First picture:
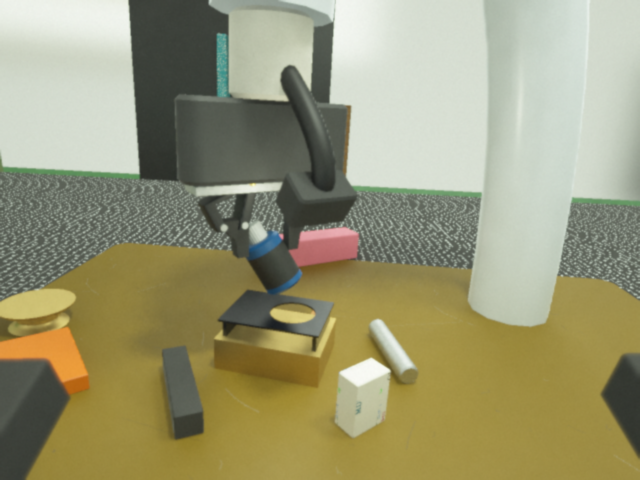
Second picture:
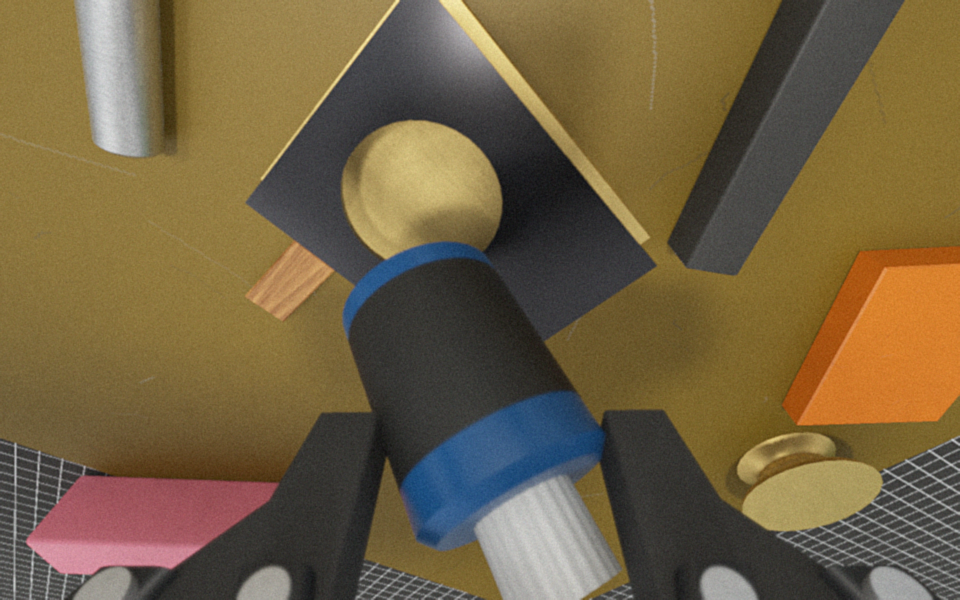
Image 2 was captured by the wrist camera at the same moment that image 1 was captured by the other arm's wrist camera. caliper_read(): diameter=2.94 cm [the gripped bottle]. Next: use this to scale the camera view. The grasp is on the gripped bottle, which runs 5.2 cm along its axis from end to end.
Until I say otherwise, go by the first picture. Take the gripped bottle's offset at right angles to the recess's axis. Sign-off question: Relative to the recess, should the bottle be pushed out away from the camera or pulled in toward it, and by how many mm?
In toward the camera, 8 mm

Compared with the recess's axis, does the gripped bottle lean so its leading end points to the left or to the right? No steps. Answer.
right

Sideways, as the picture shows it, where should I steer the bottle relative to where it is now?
Further right
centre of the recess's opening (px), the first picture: [293, 312]
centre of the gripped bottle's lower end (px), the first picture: [285, 284]
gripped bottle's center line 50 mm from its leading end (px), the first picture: [251, 227]
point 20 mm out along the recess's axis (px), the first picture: [294, 287]
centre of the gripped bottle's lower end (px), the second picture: [418, 295]
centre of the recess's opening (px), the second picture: [421, 205]
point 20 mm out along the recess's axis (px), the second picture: [407, 251]
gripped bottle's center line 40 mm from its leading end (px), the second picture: [522, 503]
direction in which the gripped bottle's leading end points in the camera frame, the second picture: [-0.43, -0.72, 0.54]
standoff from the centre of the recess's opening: 18 mm
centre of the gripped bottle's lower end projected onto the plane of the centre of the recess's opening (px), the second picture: [429, 249]
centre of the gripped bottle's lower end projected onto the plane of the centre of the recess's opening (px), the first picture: [285, 306]

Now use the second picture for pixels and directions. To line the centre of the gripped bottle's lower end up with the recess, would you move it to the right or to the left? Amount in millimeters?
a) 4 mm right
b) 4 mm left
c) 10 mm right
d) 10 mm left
b

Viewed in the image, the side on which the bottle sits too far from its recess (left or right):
Right
